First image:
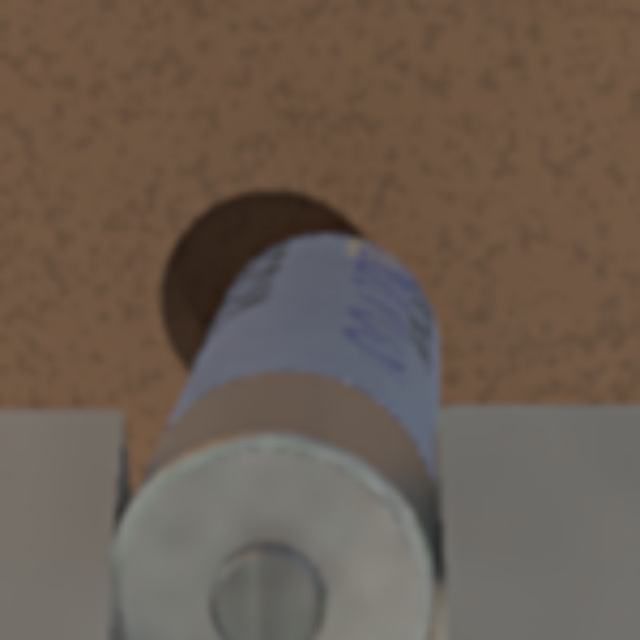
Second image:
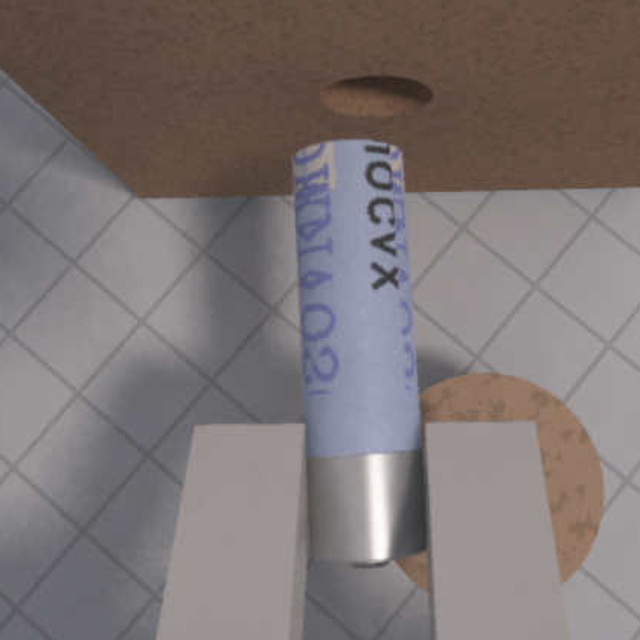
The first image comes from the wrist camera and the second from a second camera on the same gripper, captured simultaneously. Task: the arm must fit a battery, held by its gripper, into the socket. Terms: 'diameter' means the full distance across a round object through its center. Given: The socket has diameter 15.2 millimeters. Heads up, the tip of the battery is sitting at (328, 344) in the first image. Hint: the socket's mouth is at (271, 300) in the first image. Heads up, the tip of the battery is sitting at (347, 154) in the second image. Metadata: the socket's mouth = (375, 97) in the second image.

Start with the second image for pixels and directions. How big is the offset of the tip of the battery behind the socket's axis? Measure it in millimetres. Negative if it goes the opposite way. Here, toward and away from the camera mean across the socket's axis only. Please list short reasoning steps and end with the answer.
Leading end at (347, 154), socket at (375, 97)
Gap along the axis ≈ 8.1 mm
Pushed straight in, it lands at (346, 94)
Its miss has a component of 3.1 px toward the viewer
Scale that way ≈ 2.72 px/mm
Offset = 3.1 / 2.72 = 1.1 mm
Answer: -1.1
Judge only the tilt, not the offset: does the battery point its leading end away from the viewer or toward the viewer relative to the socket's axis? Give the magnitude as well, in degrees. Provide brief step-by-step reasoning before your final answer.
If it were straight, the battery would be seen about 73° from end-on
It's seen about 73° from end-on
Its back end leans 73 - 73 = 0°
Answer: 0 degrees
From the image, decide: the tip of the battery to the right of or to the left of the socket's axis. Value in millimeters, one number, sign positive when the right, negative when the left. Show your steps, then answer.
Leading end at (347, 154), socket at (375, 97)
Gap along the axis ≈ 8.1 mm
Pushed straight in, it lands at (346, 94)
Its miss has a component of 29.7 px to the left
Scale that way ≈ 7.6 px/mm
Offset = 29.7 / 7.6 = 3.9 mm
Answer: -3.9
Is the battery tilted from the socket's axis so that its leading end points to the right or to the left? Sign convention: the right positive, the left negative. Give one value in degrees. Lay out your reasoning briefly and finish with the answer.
Leading end at (347, 154)
50 mm back along its center line: (369, 554)
If it were straight, that would be at (353, 555)
The difference has a component of 15.9 px to the right
At about 8.3 px/mm, that's 15.9 / 8.3 = 1.9 mm
Its back end leans asin(1.9 / 50) = 2° that way, so its leading end points to the left
Answer: -2
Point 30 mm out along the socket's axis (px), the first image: (252, 410)
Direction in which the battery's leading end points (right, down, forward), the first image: [0.05, -0.08, 1.00]
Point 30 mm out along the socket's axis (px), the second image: (380, 323)
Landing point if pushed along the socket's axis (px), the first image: (329, 317)
